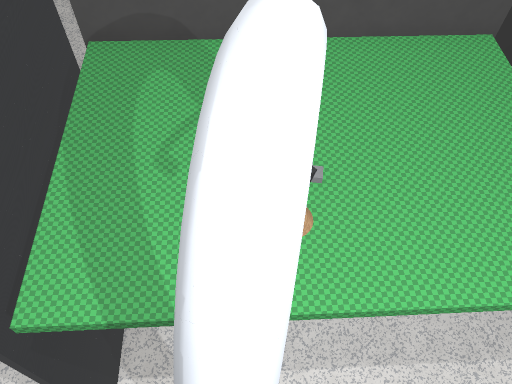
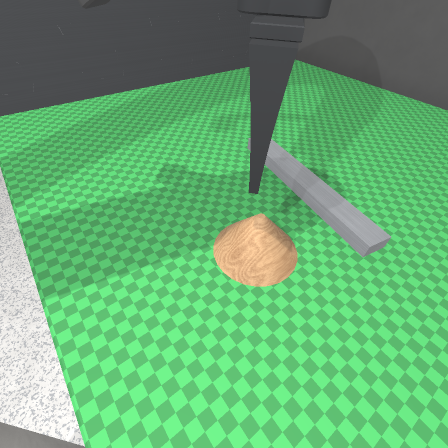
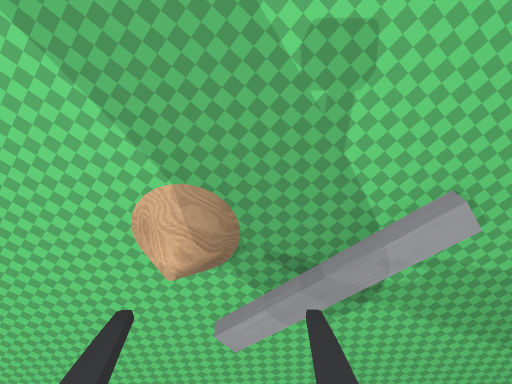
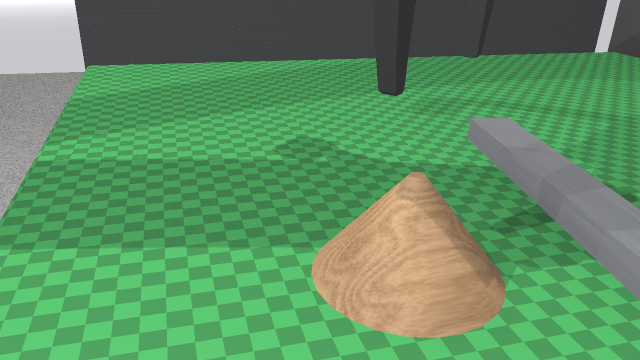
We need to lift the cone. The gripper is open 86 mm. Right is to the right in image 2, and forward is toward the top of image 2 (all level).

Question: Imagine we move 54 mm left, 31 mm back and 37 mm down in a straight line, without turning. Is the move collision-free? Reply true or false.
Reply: true
